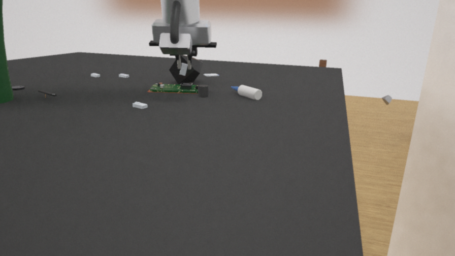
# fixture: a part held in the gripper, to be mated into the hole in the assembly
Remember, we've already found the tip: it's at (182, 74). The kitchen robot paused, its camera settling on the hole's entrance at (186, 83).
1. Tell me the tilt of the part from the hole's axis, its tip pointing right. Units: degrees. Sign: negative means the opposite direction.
-15
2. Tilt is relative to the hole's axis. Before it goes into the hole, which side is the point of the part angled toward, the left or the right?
It's angled toward the left.
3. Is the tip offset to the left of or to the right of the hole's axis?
Left
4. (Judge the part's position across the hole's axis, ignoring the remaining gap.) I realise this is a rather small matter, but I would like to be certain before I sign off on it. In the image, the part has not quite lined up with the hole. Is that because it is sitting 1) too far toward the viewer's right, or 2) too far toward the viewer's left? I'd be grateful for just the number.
2
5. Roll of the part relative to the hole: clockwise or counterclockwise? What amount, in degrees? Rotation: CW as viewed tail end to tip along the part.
Can't tell exactly from this view: somewhere between 5° clockwise and 76° counterclockwise. A closer look or another angle would help.
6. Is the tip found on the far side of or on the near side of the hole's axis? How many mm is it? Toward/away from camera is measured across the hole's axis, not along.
Can't tell exactly from this view: somewhere between 10 mm to the near side and 19 mm to the far side. I'd look again from closer, or from another side.
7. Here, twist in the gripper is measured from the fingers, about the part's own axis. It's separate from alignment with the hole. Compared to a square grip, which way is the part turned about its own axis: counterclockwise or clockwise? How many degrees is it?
Hard to tell from this view: somewhere between 58° clockwise and 23° counterclockwise. I'd look again from closer, or from another side.
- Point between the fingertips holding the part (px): (184, 68)
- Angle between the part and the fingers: 19°
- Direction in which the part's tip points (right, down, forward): [-0.28, 0.89, 0.36]
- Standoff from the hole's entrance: 17 mm
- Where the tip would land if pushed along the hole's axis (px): (182, 83)
